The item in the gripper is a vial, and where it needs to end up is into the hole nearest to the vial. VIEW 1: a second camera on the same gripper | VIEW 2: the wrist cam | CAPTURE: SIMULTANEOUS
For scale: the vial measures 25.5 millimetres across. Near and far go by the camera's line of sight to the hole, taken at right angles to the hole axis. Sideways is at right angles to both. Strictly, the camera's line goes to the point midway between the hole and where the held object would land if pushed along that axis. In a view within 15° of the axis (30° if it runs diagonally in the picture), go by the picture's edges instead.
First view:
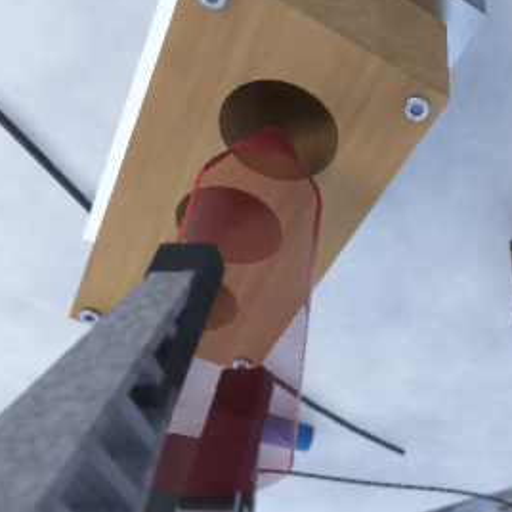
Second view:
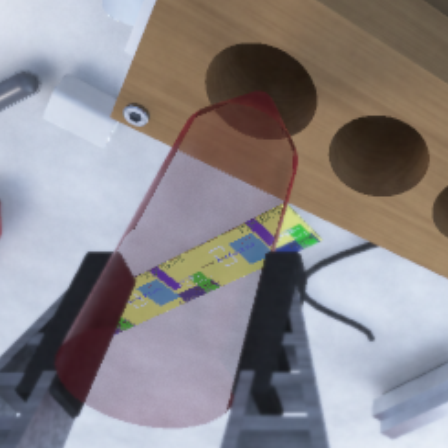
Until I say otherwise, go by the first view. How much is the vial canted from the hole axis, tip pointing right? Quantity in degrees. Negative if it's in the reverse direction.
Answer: -2
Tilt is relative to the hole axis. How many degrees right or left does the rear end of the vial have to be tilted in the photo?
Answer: 2° left.
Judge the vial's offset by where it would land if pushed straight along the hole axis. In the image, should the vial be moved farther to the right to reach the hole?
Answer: Yes
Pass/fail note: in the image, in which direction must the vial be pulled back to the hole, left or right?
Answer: Right
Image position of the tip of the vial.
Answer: (273, 137)
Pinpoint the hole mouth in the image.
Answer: (279, 133)
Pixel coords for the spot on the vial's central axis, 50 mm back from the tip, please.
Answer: (239, 294)
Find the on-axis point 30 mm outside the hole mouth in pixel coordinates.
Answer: (255, 215)
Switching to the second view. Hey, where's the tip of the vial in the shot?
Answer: (260, 102)
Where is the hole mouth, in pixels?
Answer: (261, 94)
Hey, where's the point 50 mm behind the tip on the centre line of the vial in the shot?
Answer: (206, 236)
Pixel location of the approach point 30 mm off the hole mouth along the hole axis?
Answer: (234, 168)
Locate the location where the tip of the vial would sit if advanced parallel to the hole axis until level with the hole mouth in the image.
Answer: (262, 98)
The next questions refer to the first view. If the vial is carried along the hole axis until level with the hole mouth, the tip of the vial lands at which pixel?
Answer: (274, 133)
